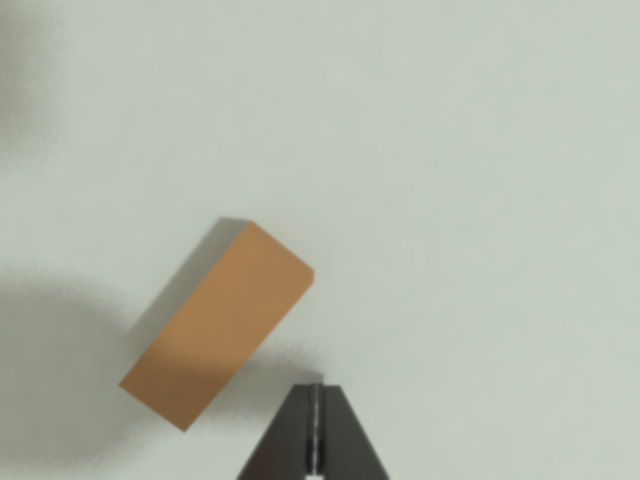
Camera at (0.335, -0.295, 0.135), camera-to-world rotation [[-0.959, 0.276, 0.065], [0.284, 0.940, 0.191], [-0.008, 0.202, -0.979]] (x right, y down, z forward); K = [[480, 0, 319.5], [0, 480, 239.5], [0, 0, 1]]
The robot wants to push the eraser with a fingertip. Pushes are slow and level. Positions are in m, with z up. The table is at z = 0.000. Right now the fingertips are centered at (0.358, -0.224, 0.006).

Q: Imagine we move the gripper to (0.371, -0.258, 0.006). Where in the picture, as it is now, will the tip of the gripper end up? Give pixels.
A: (236, 306)

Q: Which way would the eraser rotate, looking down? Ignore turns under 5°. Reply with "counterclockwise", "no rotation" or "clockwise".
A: counterclockwise
